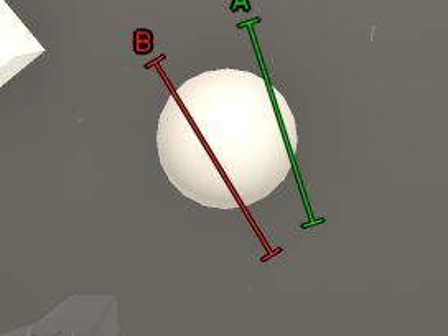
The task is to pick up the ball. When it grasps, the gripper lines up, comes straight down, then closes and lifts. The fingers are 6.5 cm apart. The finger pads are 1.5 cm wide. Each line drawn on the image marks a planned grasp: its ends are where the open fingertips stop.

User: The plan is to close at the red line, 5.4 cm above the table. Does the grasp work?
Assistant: No.
